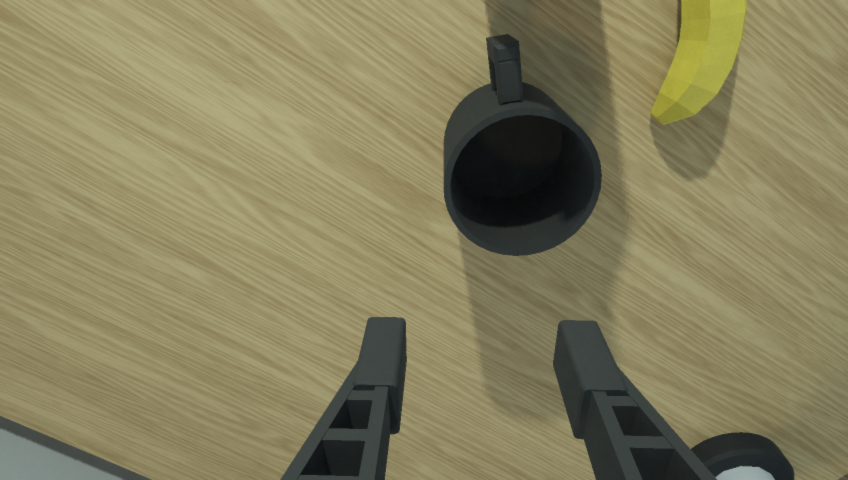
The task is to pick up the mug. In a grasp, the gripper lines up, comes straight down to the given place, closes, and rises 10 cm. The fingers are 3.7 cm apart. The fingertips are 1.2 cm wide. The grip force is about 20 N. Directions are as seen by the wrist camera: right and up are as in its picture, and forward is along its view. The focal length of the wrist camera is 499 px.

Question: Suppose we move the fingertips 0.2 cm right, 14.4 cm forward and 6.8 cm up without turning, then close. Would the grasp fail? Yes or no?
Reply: No

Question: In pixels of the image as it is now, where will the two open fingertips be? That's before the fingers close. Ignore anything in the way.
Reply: [419, 161] and [488, 161]

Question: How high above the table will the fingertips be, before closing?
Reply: 5.7 cm
